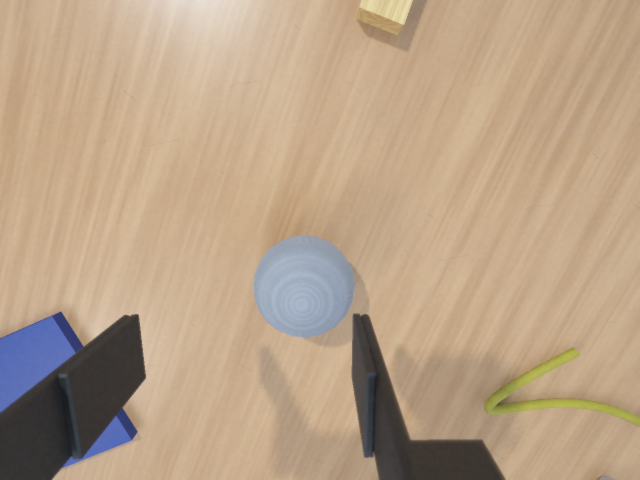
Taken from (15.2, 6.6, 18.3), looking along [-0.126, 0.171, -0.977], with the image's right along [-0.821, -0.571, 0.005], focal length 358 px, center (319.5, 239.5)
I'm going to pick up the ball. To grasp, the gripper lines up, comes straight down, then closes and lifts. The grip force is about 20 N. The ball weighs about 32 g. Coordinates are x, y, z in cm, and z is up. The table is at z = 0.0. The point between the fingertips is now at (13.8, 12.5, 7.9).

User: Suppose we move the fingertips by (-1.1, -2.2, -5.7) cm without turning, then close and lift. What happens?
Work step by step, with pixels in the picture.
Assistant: Open fingertips: (245, 261) and (387, 260)
Their height above the table: 2.2 cm
Way in: clear.
The fingers overlap it by 2.5 cm from their tips.
Width at the pads: 4.6 cm
Once gripped, the pads press on it head-on.
Weight: about 32 g
Center of mass: (304, 285), 1.2 cm horizontally from the middle of where it's gripped
The pads can hold that.
Answer: It's held firmly, and lifts cleanly.

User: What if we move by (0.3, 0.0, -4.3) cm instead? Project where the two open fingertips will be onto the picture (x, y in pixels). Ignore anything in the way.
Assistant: (183, 292) and (336, 292)

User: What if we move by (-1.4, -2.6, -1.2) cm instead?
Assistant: (232, 294) and (426, 294)

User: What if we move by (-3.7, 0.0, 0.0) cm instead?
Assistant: (242, 404) and (442, 403)
